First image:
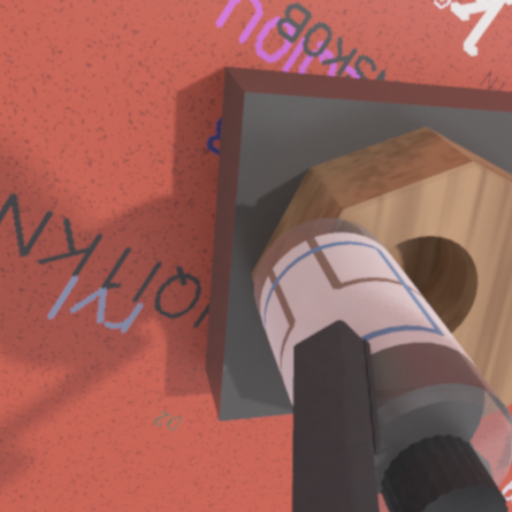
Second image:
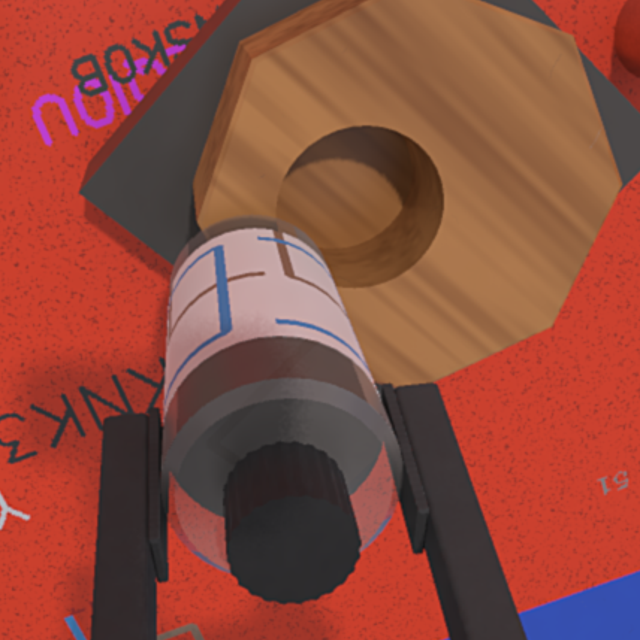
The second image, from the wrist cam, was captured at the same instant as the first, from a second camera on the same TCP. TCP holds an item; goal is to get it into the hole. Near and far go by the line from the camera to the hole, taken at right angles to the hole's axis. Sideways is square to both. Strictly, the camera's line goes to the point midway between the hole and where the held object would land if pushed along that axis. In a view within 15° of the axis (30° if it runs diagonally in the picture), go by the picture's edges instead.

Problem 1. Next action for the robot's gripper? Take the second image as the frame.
Move the item 29.1 mm right and 5.7 mm toward the camera. Then push it straight in.
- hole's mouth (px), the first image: (417, 297)
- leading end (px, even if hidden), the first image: (321, 278)
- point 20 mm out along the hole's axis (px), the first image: (448, 335)
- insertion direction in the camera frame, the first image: [-0.35, -0.45, 0.82]
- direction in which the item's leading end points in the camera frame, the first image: [-0.32, -0.45, 0.83]
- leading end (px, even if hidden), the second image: (249, 286)
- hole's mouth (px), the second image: (360, 209)
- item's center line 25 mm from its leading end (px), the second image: (258, 338)
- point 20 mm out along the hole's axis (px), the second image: (382, 240)
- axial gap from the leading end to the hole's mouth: 0.6 mm
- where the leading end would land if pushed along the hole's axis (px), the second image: (249, 285)
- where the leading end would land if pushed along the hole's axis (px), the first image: (320, 277)
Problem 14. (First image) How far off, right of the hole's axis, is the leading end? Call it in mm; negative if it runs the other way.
-17.9
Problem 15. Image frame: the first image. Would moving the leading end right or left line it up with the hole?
right
